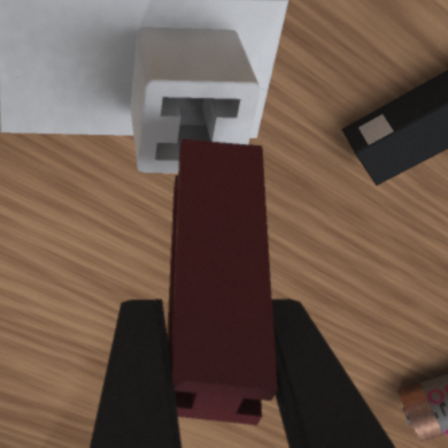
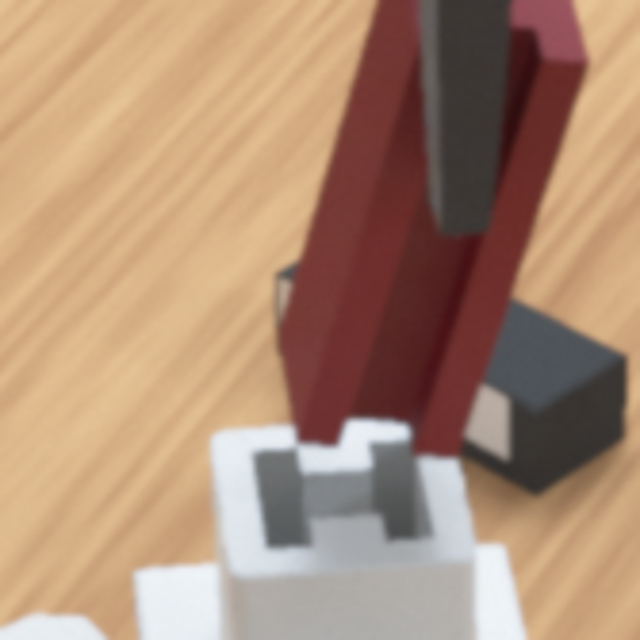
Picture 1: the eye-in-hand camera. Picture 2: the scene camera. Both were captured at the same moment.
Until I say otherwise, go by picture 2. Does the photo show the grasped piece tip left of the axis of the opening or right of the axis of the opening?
right

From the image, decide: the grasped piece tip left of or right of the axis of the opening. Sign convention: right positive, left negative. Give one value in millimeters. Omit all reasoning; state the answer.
3

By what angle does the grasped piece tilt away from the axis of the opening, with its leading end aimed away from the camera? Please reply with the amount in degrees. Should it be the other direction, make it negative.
6

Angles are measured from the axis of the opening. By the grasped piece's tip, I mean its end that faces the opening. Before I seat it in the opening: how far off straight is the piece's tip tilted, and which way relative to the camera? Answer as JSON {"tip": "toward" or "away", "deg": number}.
{"tip": "away", "deg": 6}

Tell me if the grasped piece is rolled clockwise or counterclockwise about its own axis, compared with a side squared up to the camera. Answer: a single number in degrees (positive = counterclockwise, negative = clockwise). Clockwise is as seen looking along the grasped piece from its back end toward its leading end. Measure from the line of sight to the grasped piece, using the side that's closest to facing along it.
19

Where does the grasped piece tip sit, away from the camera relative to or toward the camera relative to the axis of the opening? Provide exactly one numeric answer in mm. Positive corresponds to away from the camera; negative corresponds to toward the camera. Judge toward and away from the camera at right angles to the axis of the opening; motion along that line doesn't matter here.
4

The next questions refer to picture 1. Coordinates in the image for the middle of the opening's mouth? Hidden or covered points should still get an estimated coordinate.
(196, 130)

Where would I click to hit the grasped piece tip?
(215, 167)

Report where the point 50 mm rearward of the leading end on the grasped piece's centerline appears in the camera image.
(216, 347)

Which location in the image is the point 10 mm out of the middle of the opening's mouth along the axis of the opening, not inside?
(201, 152)

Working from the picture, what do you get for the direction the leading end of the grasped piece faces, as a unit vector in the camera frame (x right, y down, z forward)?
[0.11, -0.78, 0.62]

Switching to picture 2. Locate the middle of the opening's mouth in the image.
(341, 493)

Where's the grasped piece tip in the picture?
(365, 396)

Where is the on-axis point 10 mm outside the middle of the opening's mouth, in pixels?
(339, 427)

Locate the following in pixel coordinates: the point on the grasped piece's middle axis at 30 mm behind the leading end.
(424, 211)

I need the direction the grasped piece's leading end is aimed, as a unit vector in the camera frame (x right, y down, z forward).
[-0.17, 0.79, 0.59]

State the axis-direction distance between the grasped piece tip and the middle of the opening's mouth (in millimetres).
12 mm

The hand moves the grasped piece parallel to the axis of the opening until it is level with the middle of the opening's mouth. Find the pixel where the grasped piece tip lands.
(367, 472)

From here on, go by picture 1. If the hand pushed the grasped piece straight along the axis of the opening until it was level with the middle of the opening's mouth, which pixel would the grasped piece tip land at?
(209, 141)

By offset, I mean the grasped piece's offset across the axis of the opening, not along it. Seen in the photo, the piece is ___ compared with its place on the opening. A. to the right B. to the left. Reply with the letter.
A
